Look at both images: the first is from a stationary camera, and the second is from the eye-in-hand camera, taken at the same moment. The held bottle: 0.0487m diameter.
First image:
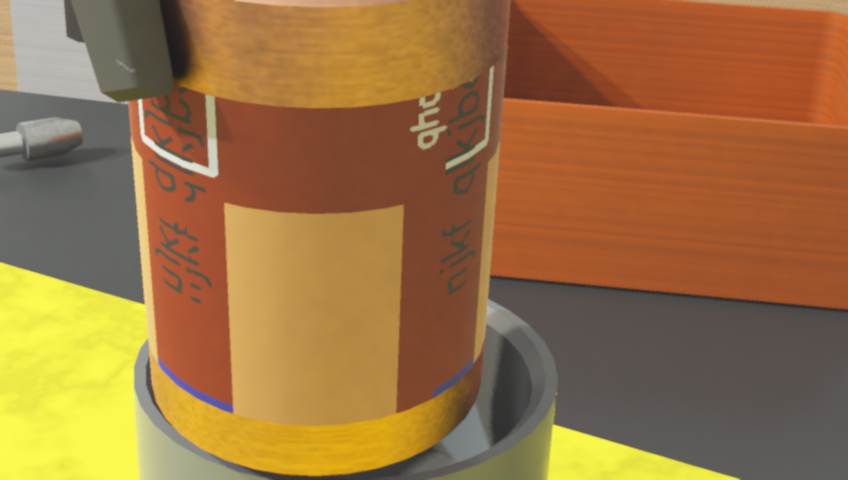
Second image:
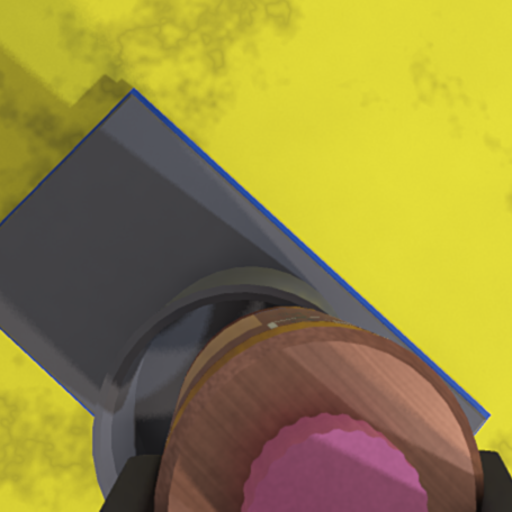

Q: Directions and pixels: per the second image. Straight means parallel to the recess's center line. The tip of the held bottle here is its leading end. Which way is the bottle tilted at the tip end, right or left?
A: Left
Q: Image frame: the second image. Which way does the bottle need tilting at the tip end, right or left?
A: Right
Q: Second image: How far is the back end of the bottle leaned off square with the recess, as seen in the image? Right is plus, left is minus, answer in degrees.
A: 4.4°
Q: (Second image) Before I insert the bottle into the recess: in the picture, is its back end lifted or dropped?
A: Lifted
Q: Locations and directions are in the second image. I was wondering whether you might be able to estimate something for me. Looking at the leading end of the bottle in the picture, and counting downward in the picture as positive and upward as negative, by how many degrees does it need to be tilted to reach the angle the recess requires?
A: -3.8°
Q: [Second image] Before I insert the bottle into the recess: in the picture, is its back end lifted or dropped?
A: Lifted
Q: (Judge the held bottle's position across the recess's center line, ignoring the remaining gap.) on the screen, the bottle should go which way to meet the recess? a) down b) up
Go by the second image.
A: a
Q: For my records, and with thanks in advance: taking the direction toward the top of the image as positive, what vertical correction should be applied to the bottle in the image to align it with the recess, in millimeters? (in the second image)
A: -3.9 mm
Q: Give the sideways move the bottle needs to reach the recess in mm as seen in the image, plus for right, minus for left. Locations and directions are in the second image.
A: -10.3 mm
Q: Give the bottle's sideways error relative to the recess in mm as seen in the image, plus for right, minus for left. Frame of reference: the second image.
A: +10.3 mm
